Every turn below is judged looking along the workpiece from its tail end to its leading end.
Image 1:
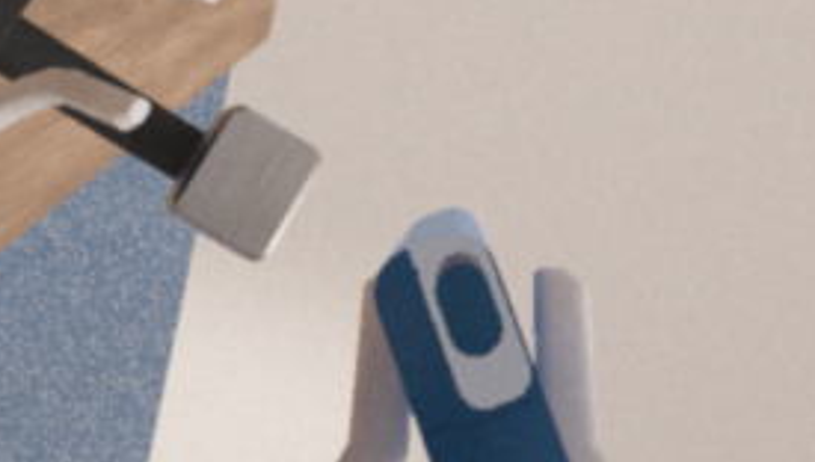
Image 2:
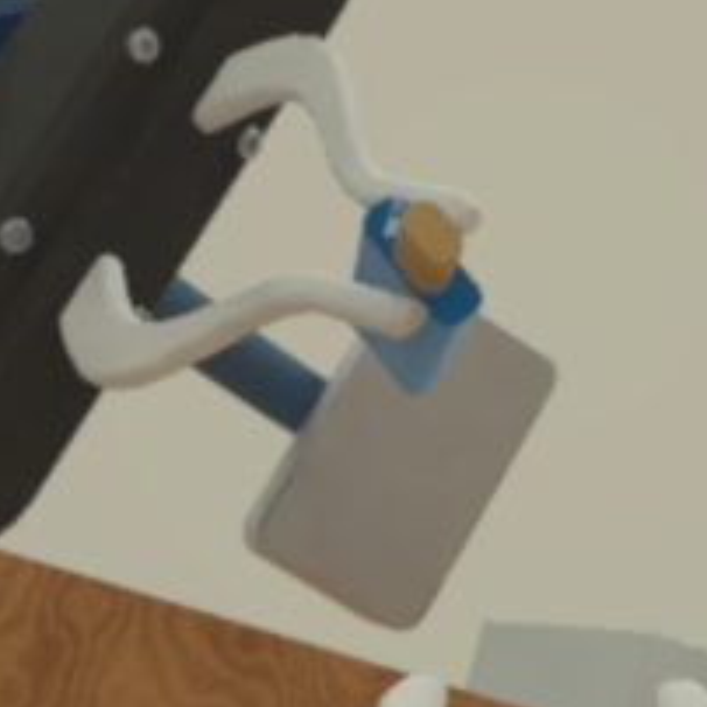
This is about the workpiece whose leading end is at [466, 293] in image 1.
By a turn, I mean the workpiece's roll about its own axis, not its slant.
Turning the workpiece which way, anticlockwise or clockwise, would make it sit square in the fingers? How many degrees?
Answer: Clockwise, 22°

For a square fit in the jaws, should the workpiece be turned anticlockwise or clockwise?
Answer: Clockwise
